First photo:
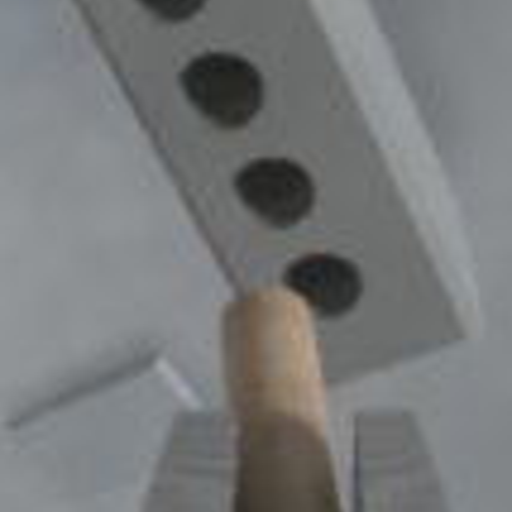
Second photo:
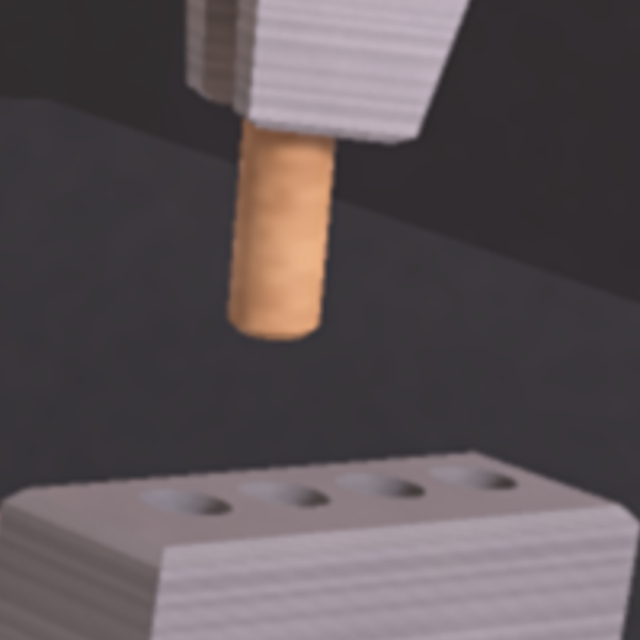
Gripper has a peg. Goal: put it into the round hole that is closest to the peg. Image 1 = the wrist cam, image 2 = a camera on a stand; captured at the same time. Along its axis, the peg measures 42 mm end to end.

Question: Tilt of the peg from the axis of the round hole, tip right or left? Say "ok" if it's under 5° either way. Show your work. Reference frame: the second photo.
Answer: Tip at (272, 327)
10 mm back along its center line: (280, 229)
If it were straight, that would be at (287, 227)
The difference has a component of 5.9 px left
At about 10.55 px/mm, that's 5.9 / 10.55 = 0.6 mm
Its back end leans asin(0.6 / 10) = 3° that way, so its tip points right
Final answer: ok
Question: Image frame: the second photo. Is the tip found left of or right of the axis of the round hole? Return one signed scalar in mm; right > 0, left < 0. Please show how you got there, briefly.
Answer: Tip at (272, 327), round hole at (284, 494)
Gap along the axis ≈ 16.4 mm
Pushed straight in, it lands at (248, 490)
Its miss has a component of 36.1 px left
Scale that way ≈ 10.37 px/mm
Offset = 36.1 / 10.37 = 3.5 mm
Final answer: -3.5
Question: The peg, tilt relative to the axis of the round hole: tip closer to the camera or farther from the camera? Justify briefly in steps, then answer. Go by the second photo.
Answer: Tip at (272, 327)
10 mm back along its center line: (280, 229)
If it were straight, that would be at (287, 227)
The difference has a component of 2.2 px closer to the camera
At about 1.84 px/mm, that's 2.2 / 1.84 = 1.2 mm
Its back end leans asin(1.2 / 10) = 7° that way, so its tip points farther from the camera
Final answer: farther
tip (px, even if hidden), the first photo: (264, 315)
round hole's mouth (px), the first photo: (272, 194)
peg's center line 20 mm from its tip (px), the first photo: (282, 472)
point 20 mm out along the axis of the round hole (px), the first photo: (270, 307)
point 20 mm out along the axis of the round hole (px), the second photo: (314, 295)
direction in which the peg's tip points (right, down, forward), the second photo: [-0.01, 0.93, 0.36]
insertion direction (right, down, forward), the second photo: [-0.09, 0.96, 0.26]
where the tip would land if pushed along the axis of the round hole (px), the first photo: (267, 222)
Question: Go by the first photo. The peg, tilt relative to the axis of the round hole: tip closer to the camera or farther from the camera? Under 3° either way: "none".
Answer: closer
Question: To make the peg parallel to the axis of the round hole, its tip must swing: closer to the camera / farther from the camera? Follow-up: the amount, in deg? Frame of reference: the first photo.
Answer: farther, 5°
